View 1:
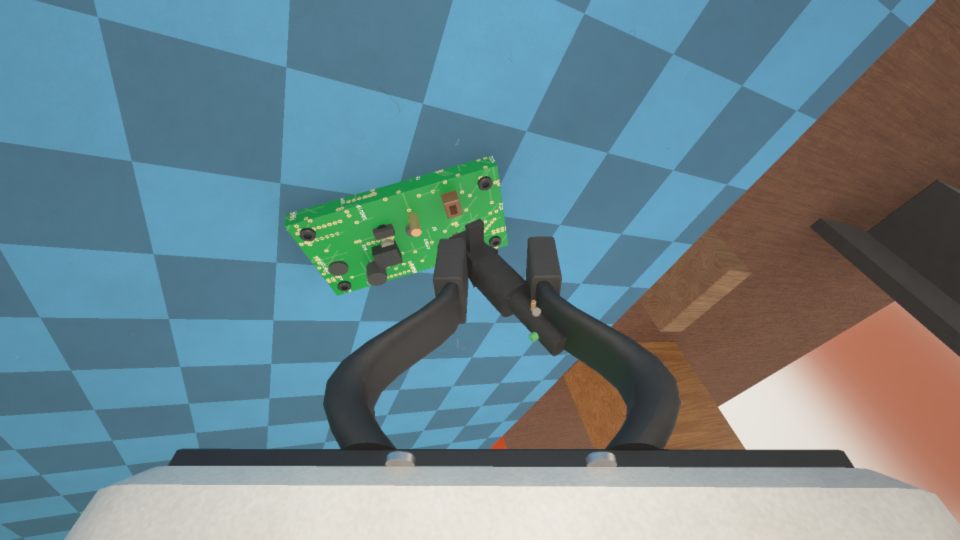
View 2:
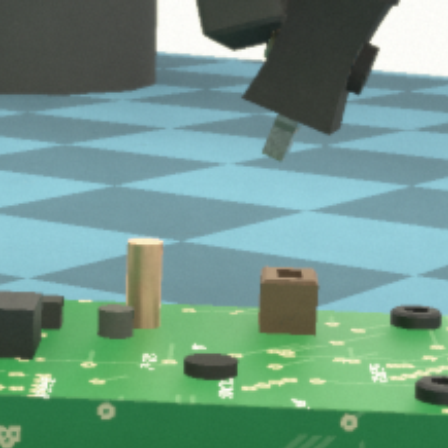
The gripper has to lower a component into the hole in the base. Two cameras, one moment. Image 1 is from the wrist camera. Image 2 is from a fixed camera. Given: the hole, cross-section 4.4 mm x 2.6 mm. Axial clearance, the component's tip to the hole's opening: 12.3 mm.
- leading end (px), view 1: [455, 237]
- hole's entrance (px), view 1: [453, 210]
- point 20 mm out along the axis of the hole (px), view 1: [466, 249]
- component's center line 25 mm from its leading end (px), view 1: [498, 282]
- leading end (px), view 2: [273, 156]
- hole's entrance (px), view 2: [289, 273]
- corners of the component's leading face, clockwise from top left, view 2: [261, 153], [266, 150], [286, 158], [281, 162]
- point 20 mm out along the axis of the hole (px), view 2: [301, 79]
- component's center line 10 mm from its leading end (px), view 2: [313, 63]
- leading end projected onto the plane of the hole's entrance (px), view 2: [267, 274]
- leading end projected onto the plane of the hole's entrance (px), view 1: [447, 214]

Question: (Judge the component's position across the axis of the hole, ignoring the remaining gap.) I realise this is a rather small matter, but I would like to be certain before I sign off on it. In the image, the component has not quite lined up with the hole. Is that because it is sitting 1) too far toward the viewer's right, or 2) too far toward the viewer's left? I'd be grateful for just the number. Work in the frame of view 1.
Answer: 2

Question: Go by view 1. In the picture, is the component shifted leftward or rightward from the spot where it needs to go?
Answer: It's shifted leftward.

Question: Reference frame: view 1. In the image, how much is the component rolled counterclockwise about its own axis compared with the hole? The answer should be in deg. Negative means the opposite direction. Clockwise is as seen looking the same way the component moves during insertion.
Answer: -9

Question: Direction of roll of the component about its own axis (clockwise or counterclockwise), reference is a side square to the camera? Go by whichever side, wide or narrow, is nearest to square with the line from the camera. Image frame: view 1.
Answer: clockwise

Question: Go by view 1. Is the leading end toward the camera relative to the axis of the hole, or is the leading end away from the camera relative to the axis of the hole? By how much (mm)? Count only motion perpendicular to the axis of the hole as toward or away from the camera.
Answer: away, 1 mm

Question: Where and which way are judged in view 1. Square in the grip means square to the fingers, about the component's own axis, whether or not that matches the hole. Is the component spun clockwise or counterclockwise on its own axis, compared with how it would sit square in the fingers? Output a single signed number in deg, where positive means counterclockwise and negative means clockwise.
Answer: -2

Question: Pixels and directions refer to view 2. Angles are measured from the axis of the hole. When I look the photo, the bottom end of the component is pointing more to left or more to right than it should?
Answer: left

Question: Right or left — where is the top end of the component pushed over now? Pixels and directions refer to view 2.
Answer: It is pushed over to the right.
